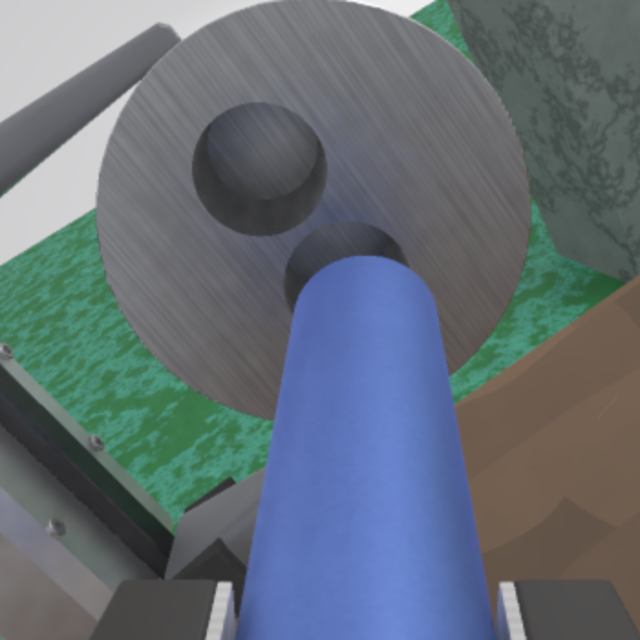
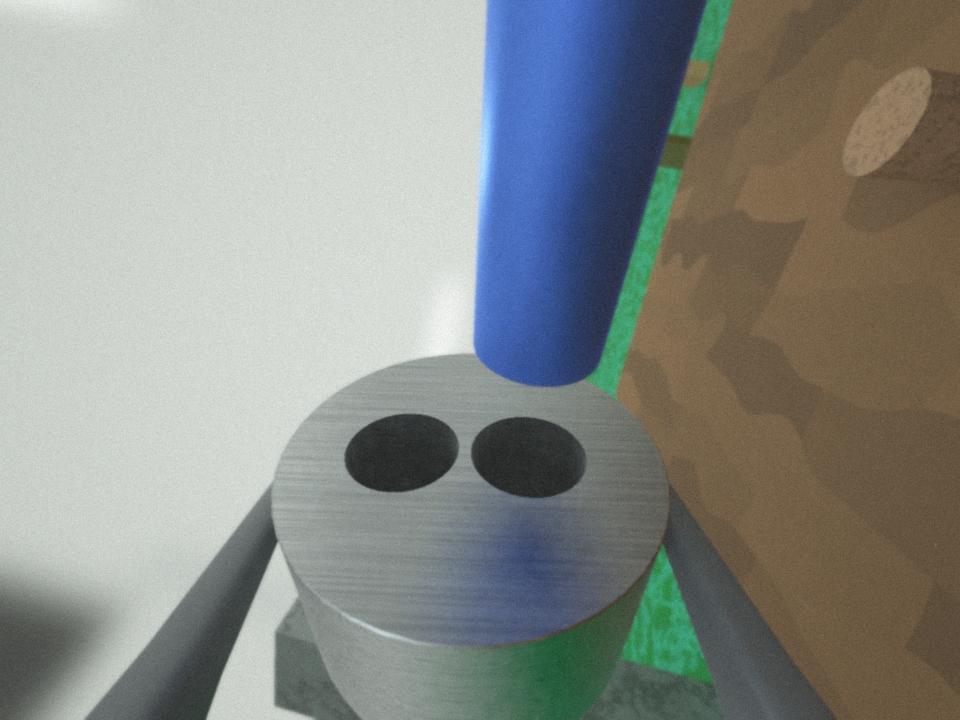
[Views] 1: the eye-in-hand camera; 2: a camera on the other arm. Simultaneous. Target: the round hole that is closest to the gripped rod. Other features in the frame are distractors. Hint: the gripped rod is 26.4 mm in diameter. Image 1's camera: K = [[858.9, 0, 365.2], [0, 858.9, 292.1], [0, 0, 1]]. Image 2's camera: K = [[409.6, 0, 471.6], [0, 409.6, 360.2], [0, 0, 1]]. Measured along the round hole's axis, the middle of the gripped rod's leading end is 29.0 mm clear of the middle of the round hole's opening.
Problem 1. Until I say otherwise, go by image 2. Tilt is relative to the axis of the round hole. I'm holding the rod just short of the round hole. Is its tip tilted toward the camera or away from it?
Away from the camera.
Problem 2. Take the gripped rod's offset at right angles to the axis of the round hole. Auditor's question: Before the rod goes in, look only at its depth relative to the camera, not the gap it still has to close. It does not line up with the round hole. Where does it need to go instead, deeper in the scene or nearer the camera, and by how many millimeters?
Nearer the camera, 1 mm
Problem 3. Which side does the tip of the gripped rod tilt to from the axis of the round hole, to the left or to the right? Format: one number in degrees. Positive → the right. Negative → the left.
-3
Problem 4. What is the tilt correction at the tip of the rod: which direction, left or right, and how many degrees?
Right, 3°
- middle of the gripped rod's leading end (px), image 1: (365, 322)
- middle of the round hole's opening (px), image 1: (347, 283)
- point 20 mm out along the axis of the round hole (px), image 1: (356, 312)
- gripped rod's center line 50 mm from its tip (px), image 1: (365, 490)
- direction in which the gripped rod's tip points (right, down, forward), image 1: [0.00, -0.40, 0.92]
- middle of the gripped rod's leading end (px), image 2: (536, 343)
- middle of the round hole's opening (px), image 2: (527, 452)
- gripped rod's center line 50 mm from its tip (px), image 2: (586, 36)
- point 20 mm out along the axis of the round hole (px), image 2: (534, 383)
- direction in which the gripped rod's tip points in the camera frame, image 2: [-0.03, 0.77, 0.63]
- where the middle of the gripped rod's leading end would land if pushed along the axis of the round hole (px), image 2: (527, 448)
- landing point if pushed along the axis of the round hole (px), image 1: (352, 279)
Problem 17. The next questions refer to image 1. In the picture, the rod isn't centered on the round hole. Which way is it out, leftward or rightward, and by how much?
Rightward, 1 mm
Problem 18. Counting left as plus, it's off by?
-1 mm
